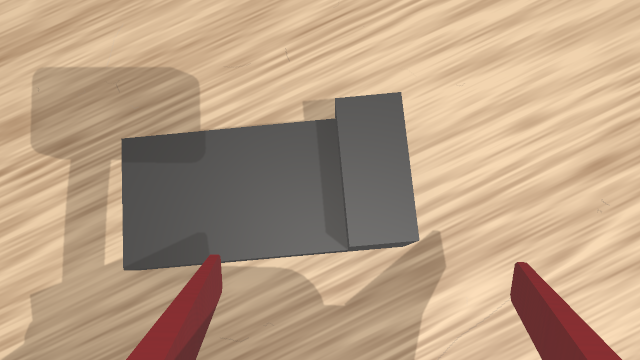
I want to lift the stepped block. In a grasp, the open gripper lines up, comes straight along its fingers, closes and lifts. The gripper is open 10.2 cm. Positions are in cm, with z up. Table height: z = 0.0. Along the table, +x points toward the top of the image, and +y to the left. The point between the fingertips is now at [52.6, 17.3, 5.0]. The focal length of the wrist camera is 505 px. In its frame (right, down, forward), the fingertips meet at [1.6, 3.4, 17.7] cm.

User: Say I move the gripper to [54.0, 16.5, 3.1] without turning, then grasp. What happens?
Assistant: It's held firmly, and lifts cleanly.

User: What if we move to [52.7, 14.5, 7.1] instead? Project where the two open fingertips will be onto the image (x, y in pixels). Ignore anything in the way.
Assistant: [296, 266] and [629, 274]
